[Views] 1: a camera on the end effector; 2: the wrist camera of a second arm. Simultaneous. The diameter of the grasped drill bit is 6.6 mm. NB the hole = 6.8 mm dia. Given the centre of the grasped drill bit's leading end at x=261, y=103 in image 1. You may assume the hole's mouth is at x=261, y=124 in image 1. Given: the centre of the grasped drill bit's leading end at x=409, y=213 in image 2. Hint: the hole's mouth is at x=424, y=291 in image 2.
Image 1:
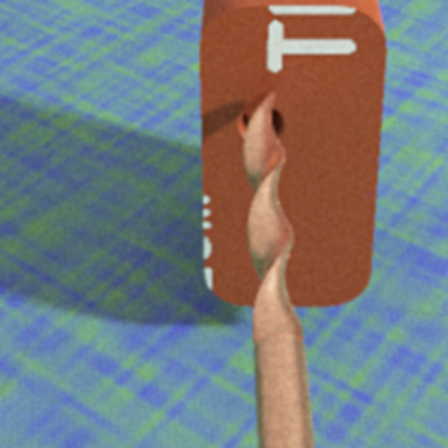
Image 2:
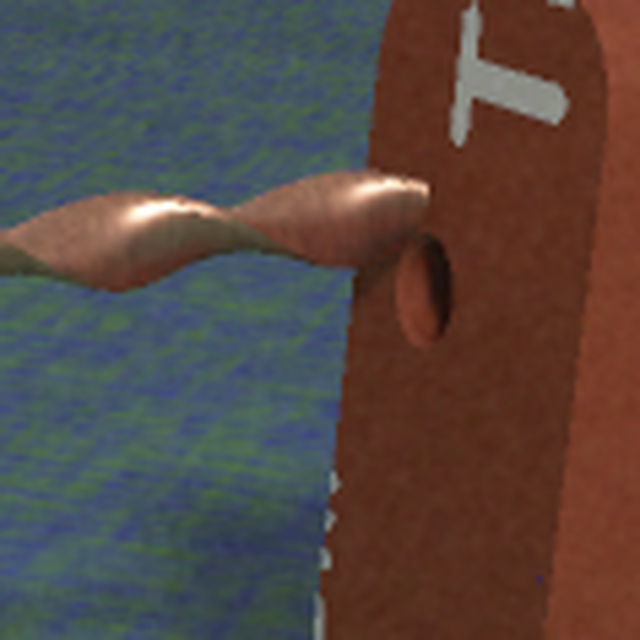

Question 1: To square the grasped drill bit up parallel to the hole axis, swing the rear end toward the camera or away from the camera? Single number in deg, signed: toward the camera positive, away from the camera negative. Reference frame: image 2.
-1
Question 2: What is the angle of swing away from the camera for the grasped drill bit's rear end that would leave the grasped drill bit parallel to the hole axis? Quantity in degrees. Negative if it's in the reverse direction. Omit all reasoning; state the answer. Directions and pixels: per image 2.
1
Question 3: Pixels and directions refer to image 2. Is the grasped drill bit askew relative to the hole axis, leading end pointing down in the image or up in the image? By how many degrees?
6° up
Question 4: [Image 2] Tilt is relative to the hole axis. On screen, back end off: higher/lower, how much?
Lower, 6°
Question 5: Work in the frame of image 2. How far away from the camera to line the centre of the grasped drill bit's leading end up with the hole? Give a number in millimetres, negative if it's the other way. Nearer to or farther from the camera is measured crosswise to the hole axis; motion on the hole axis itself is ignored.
1.0
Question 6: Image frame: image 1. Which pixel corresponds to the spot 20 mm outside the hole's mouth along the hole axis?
x=262, y=201
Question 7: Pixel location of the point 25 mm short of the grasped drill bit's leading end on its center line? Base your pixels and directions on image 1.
x=269, y=215
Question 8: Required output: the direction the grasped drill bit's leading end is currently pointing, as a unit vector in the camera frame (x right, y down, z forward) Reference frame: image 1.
[-0.03, -0.55, 0.84]
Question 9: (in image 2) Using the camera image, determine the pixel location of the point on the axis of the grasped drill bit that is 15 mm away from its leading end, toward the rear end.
x=211, y=233
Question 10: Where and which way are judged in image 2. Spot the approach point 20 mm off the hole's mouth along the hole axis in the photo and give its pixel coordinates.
x=156, y=289
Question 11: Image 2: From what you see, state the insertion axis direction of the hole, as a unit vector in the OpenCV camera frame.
[0.96, 0.01, 0.27]
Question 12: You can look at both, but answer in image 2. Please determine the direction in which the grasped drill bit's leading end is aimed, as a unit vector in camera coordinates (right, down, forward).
[0.95, -0.10, 0.29]
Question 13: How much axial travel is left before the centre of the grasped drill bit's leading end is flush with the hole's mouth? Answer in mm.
1.8 mm
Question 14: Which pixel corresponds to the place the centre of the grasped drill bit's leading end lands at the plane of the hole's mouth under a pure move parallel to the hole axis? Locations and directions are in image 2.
x=432, y=213
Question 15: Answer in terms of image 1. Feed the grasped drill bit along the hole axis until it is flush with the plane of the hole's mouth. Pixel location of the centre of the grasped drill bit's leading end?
x=260, y=97
